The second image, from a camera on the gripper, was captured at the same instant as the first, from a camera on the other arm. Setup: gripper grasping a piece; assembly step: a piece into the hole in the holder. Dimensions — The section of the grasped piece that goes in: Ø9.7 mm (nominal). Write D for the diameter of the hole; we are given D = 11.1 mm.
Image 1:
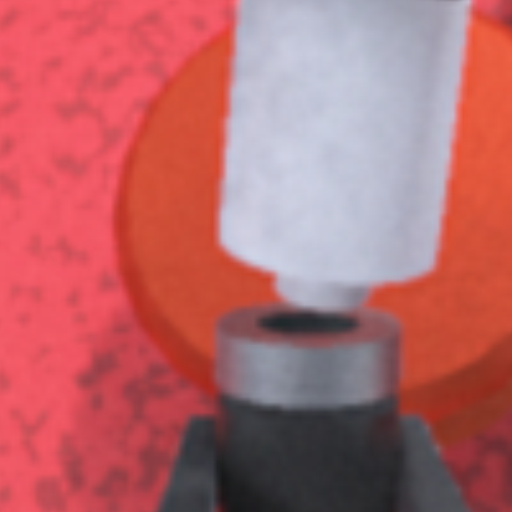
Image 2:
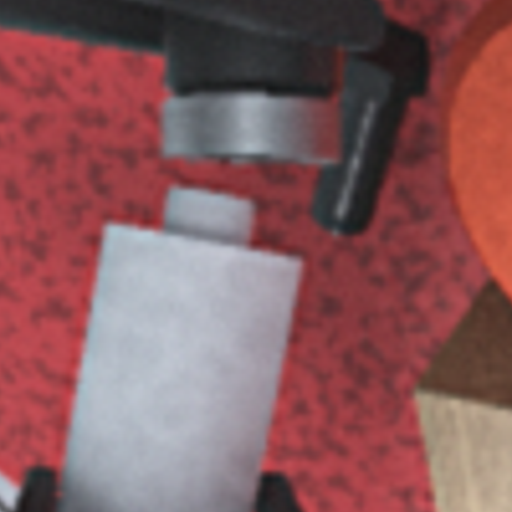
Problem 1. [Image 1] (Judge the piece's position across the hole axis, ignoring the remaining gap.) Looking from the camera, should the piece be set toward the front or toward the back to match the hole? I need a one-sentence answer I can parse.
It should be set toward the back.

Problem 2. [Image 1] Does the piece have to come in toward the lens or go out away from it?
out

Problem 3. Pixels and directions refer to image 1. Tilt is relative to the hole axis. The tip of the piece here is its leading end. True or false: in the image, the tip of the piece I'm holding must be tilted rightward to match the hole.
True

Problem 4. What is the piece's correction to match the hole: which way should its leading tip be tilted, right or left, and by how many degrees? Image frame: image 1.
Right, 6 degrees

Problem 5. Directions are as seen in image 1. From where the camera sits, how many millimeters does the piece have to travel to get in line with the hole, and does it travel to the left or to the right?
1.4 mm, to the left

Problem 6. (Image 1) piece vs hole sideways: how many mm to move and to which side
1.4 mm, left

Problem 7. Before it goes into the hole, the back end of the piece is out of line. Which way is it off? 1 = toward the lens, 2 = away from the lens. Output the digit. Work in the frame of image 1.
1

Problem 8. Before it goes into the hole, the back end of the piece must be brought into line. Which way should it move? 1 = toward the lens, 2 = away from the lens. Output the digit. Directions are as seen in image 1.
2
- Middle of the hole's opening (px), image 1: [308, 323]
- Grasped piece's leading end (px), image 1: [321, 293]
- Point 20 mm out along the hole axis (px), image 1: [309, 135]
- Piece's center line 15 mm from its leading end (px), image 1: [337, 152]
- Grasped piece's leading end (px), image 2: [212, 195]
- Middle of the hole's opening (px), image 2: [251, 159]
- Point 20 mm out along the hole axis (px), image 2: [246, 337]
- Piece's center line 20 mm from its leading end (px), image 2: [180, 371]
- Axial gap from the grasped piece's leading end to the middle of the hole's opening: 4.2 mm
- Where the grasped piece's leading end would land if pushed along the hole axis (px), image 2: [213, 157]
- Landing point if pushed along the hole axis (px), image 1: [321, 333]
